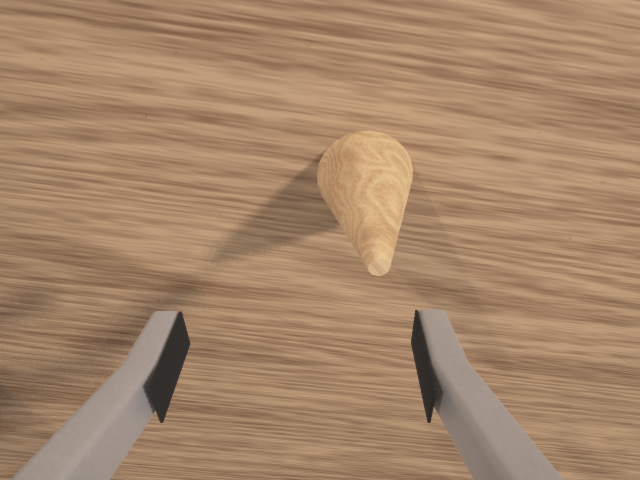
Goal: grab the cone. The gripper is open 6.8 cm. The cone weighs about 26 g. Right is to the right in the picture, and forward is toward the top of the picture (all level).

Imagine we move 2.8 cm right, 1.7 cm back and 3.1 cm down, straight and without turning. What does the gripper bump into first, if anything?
Nothing

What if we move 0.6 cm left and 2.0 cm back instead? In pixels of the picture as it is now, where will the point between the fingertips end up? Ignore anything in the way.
(281, 371)

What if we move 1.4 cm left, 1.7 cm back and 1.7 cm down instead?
(262, 326)

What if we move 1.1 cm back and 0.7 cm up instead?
(298, 371)

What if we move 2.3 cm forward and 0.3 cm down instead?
(297, 260)
